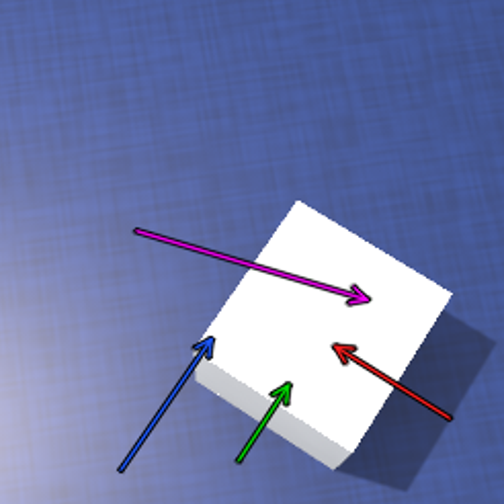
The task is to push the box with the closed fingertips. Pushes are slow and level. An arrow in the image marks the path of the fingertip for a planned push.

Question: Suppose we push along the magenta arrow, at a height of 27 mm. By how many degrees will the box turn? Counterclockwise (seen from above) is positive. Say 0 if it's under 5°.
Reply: -45

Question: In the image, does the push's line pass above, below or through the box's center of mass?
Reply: Above it

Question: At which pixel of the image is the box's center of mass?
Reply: [316, 339]

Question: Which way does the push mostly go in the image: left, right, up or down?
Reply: right

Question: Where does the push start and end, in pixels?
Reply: From [136, 230] to [367, 299]
